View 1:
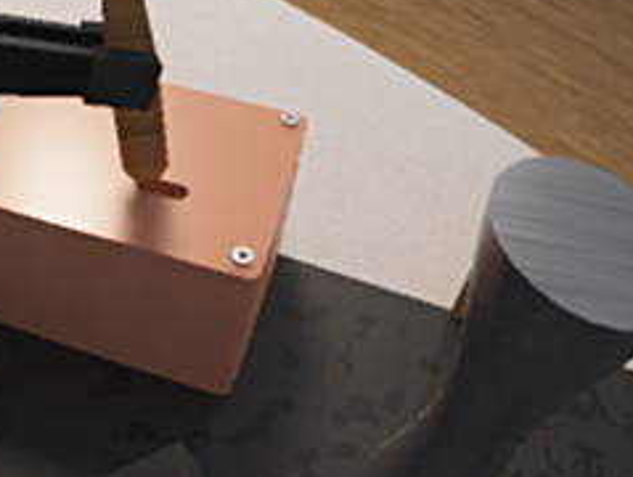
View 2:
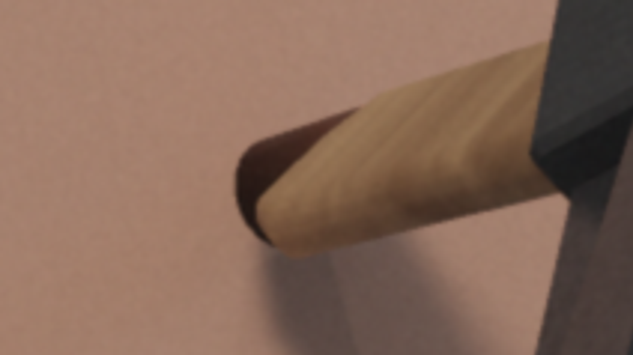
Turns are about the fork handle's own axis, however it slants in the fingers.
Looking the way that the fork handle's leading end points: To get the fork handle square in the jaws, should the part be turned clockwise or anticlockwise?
Anticlockwise

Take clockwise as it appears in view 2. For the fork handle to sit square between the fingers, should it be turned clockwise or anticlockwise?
Anticlockwise
